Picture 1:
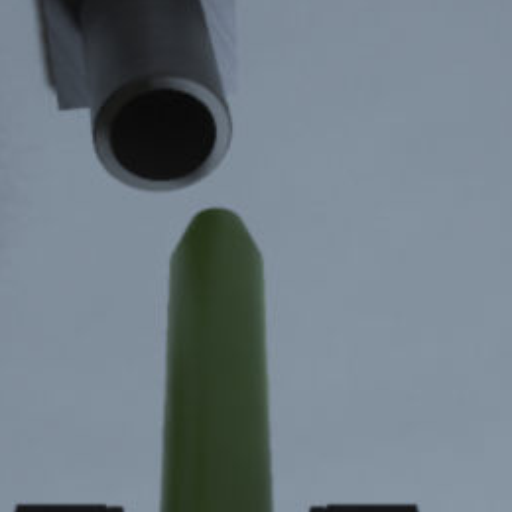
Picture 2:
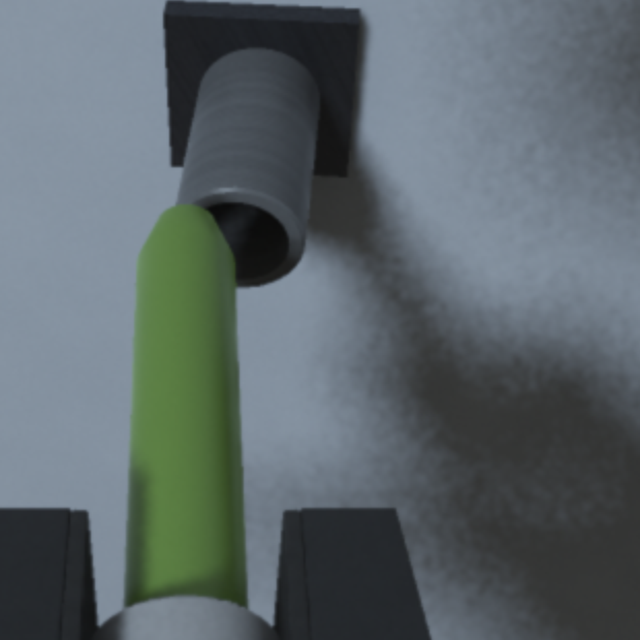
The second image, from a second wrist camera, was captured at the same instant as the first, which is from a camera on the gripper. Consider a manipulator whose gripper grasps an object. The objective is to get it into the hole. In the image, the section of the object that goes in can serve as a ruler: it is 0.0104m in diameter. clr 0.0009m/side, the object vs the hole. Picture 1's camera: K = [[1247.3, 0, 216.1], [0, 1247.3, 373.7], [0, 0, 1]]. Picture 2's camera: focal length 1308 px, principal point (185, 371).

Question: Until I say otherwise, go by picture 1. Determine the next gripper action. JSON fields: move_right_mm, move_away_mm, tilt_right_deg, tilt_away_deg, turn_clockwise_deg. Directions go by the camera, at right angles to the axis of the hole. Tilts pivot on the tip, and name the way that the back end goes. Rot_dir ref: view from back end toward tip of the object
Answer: {"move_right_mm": -3.8, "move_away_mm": -8.9, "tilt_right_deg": 8, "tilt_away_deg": -1, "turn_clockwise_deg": 0}
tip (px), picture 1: (216, 230)
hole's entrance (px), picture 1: (163, 136)
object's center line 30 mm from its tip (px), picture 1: (216, 429)
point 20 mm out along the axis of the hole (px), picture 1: (183, 245)
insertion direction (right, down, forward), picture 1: [-0.13, -0.69, 0.72]
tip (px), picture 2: (185, 227)
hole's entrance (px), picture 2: (237, 241)
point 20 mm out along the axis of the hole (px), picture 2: (217, 369)
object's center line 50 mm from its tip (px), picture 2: (185, 621)
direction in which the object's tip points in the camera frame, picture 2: [0.00, -0.72, 0.69]
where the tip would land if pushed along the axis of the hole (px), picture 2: (194, 184)
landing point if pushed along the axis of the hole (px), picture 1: (208, 192)
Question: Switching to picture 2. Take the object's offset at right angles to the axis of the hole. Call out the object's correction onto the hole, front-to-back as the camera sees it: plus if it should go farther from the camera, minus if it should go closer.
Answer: +8 mm
